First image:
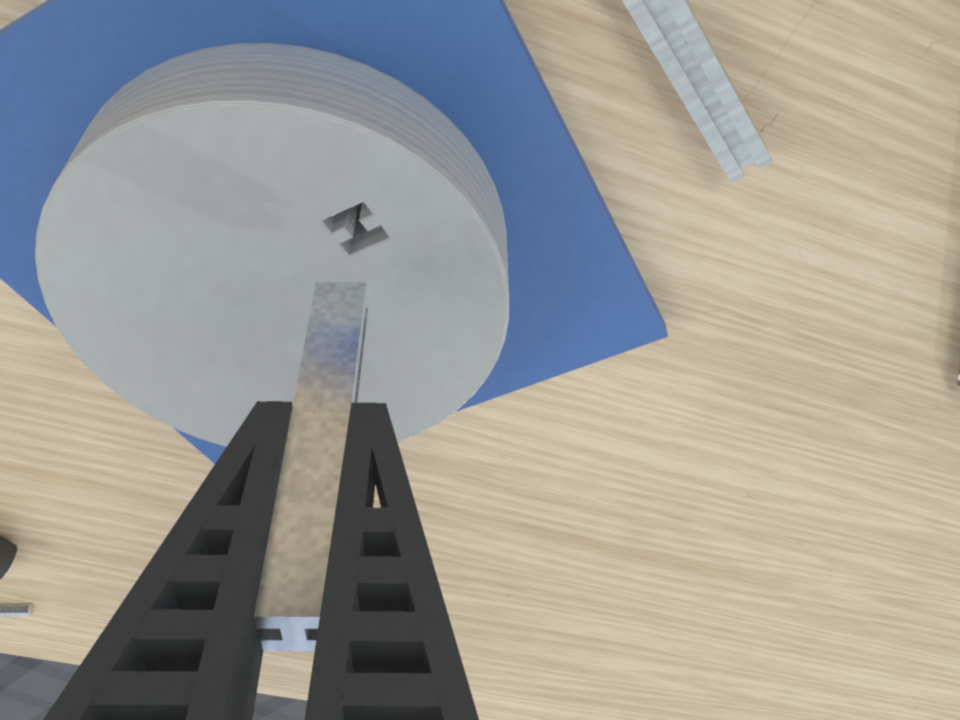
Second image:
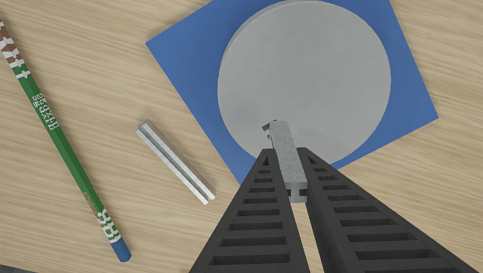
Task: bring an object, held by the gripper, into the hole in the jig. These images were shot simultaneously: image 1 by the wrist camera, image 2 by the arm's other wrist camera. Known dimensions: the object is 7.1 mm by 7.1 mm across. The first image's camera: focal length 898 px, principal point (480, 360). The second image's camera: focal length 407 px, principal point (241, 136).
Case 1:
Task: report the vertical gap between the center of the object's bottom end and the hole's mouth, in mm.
10.9 mm

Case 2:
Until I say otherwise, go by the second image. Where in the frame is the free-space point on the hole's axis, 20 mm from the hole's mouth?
(277, 147)

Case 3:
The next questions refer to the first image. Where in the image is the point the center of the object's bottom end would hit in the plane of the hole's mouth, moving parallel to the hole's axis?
(350, 254)

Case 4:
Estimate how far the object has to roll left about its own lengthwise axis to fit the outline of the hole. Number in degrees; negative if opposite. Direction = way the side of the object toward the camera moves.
29

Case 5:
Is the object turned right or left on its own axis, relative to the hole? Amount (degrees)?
Right, 29°

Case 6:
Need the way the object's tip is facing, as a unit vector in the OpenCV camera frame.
[-0.01, -0.70, 0.72]

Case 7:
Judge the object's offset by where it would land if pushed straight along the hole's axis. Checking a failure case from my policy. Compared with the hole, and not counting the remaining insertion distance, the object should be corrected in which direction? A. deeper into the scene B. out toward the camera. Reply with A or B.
B

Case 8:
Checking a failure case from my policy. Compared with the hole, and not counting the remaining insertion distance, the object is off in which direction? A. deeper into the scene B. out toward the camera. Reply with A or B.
A

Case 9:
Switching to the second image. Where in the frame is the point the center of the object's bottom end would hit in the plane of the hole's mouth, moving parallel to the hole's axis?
(275, 120)

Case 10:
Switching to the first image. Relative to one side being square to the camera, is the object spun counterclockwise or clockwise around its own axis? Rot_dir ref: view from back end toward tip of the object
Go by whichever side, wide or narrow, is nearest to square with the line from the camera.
Counterclockwise

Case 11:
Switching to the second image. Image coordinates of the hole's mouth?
(272, 129)

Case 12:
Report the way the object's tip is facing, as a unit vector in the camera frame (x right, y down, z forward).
[-0.01, -0.38, 0.92]

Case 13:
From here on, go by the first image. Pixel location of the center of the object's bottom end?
(343, 301)

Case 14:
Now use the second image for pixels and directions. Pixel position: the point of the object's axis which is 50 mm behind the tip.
(294, 188)

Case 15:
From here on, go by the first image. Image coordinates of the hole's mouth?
(355, 230)

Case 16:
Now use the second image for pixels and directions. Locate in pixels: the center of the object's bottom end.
(277, 128)

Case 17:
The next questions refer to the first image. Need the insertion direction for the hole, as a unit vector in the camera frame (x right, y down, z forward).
[-0.01, -0.70, 0.71]

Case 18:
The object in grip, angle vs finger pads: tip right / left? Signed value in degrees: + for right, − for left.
0

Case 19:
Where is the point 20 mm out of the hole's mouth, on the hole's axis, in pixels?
(342, 319)

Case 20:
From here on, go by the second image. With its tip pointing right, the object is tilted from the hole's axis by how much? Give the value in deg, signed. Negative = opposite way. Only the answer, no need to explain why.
0
